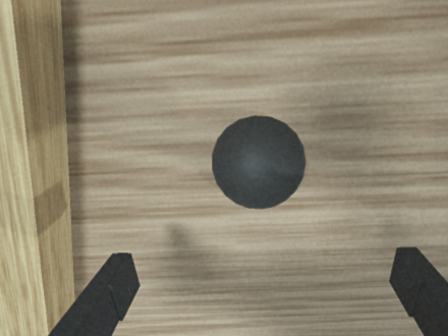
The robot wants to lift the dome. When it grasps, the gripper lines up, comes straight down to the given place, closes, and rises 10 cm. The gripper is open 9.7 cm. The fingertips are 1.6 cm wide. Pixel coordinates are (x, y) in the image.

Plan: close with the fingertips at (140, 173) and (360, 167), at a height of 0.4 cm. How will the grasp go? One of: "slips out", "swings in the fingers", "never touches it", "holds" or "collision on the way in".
holds
